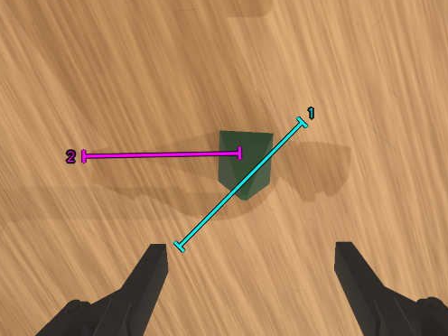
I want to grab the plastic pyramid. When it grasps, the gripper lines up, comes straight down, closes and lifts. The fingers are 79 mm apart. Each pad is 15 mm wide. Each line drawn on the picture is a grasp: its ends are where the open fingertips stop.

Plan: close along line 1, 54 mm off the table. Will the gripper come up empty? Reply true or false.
false
